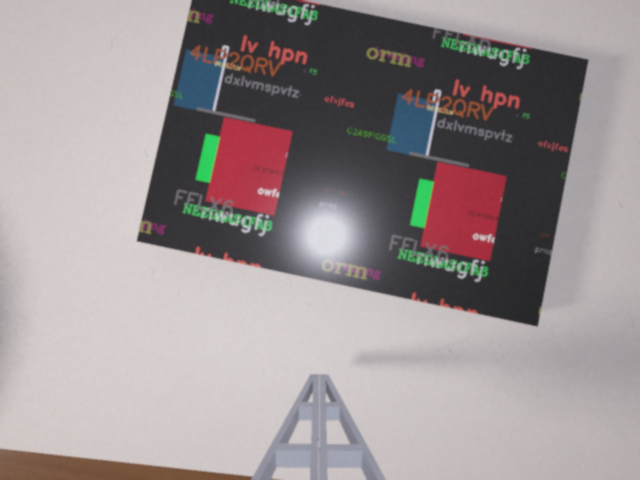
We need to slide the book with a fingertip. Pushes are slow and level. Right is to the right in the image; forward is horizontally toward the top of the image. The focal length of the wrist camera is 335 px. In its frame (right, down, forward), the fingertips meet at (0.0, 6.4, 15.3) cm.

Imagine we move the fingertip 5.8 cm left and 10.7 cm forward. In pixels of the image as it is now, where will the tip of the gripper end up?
(195, 146)

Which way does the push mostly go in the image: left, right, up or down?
up

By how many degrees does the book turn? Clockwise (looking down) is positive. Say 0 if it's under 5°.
26

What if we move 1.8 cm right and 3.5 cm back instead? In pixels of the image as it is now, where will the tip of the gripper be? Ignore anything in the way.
(359, 456)

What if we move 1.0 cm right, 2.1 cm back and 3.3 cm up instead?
(346, 474)

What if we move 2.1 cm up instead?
(319, 400)

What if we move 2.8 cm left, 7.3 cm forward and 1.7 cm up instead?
(251, 215)
